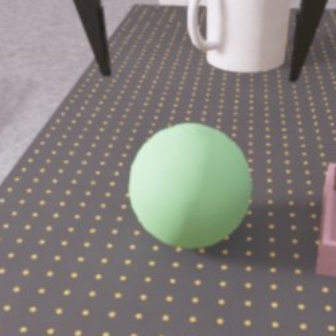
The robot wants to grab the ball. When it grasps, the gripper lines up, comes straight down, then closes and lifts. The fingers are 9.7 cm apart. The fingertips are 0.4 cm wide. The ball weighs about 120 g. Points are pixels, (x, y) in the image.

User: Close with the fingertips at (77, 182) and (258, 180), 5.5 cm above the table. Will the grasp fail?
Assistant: Yes
